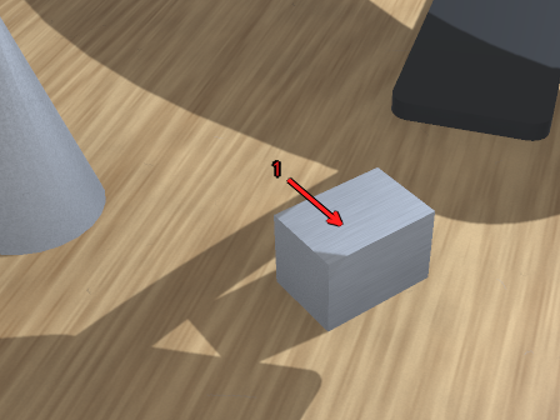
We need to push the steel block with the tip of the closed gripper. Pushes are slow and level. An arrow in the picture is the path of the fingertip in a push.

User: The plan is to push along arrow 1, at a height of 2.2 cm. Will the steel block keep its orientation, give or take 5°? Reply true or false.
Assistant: true
